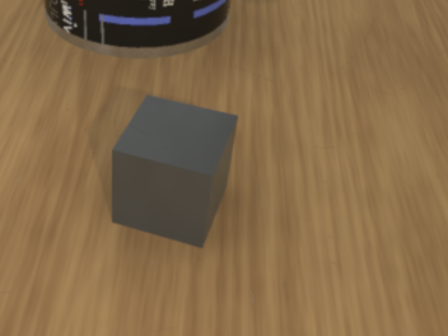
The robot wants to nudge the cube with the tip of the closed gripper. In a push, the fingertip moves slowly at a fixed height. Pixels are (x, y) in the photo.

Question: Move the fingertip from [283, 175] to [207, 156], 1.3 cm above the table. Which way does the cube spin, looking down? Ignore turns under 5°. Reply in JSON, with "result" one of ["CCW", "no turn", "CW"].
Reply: {"result": "CCW"}

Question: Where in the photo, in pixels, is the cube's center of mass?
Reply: [174, 169]

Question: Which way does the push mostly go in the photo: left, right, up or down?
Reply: left
